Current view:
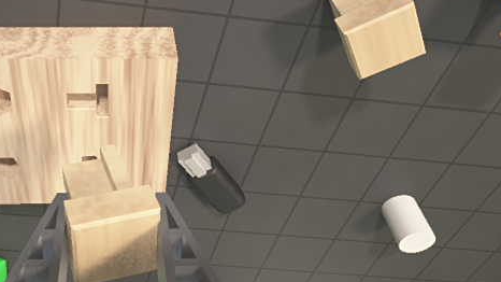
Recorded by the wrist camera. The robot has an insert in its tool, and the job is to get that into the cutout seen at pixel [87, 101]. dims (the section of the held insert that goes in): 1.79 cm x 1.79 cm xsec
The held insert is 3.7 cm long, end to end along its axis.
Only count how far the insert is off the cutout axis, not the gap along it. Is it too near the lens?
Yes

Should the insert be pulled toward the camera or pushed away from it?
pushed

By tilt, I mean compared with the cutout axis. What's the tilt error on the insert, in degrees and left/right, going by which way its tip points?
14° left

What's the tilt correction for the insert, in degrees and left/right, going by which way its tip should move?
14° right

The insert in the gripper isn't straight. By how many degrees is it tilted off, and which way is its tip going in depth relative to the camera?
8°, tip away from the camera

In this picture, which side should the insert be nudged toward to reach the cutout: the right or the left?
It should be nudged toward the left.

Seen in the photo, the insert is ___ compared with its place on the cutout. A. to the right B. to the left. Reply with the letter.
A

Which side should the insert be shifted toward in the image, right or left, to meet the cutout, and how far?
Left, 1.8 mm
